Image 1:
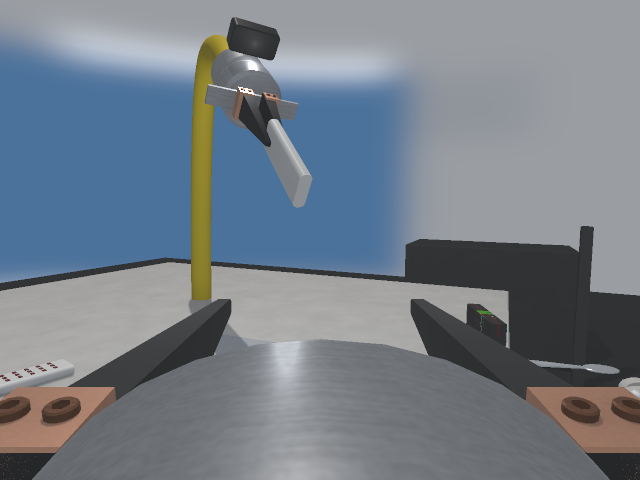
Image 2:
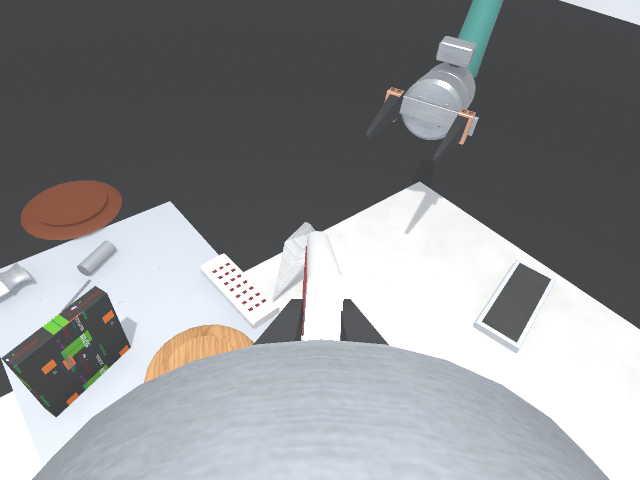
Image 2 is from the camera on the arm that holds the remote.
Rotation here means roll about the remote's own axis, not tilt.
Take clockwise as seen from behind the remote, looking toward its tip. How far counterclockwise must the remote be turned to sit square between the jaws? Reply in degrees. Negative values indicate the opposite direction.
4.4
